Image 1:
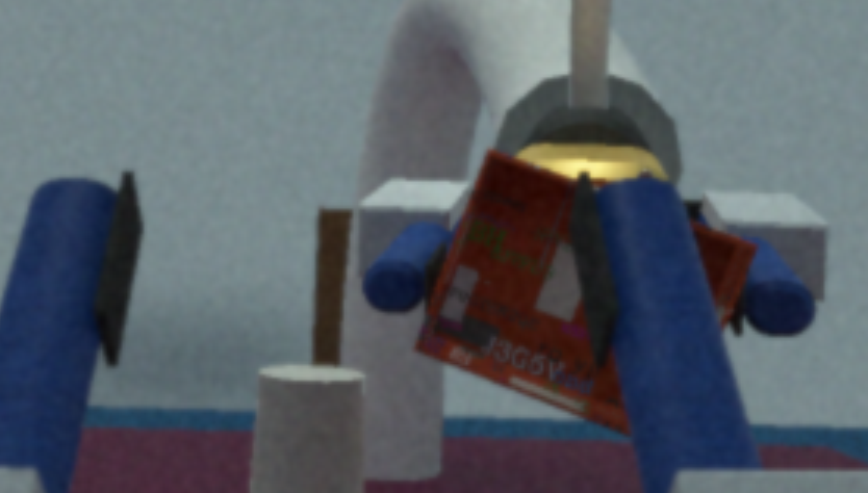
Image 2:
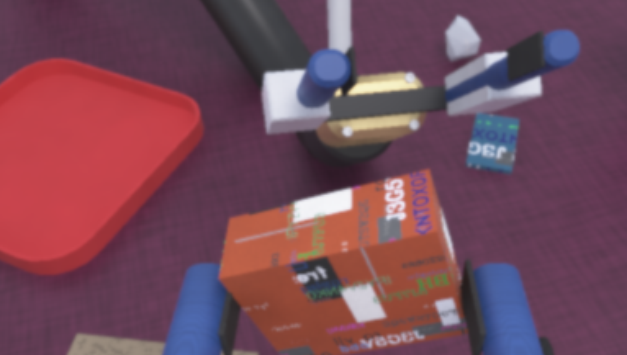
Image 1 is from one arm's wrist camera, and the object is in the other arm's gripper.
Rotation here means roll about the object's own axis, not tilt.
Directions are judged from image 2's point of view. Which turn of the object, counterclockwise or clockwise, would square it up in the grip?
Clockwise
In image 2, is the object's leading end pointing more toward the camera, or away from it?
Away
